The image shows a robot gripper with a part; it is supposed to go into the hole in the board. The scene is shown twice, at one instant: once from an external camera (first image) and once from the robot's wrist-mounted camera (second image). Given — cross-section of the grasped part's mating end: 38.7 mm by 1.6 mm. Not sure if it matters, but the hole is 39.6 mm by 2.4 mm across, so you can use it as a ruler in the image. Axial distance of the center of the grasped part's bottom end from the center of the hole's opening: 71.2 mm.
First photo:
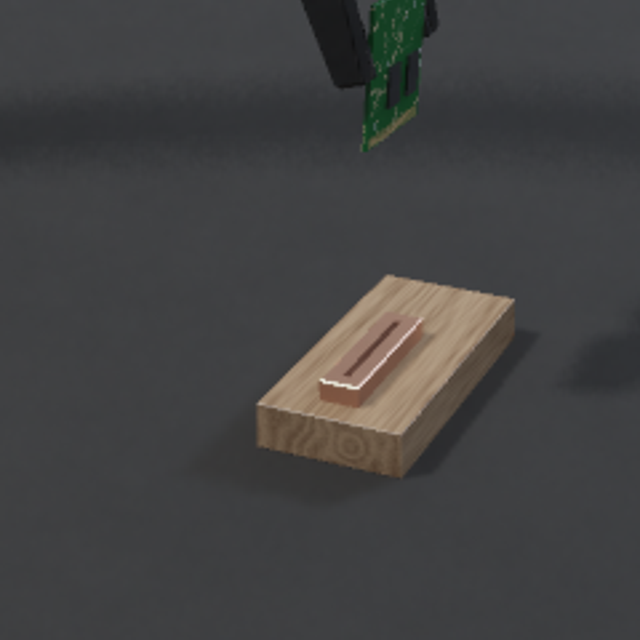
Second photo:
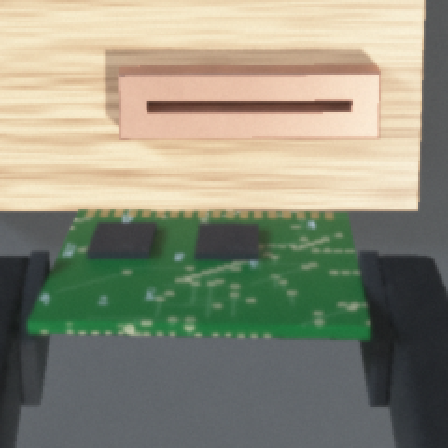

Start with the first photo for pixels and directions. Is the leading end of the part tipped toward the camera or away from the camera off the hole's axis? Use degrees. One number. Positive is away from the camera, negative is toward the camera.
-1
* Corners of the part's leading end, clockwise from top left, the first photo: (361, 151), (412, 114), (417, 115), (366, 152)
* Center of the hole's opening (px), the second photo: (249, 106)
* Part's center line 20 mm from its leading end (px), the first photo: (394, 71)
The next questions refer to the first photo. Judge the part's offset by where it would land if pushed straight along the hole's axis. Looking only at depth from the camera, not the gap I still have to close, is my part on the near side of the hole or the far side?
It's on the far side.
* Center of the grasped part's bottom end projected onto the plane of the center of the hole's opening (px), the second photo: (209, 94)
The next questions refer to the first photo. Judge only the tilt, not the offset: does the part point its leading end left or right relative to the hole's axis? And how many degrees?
Left, 3°
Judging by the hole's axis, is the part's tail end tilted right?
Yes
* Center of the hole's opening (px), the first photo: (372, 347)
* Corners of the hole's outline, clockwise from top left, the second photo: (146, 101), (352, 100), (352, 112), (147, 113)
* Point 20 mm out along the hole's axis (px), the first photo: (372, 291)
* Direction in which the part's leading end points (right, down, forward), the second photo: [0.08, -0.19, 0.98]
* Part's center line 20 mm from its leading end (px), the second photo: (206, 258)
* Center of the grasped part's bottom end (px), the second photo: (212, 215)
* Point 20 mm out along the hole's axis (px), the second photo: (253, 134)
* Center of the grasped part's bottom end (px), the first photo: (390, 132)
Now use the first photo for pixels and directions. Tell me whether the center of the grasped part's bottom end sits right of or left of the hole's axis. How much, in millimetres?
Right, 5 mm
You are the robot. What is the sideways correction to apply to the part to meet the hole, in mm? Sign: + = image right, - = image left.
-5 mm
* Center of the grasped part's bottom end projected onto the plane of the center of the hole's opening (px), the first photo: (389, 338)
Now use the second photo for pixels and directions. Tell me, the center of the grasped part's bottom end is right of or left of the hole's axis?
Left
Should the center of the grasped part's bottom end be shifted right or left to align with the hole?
Right
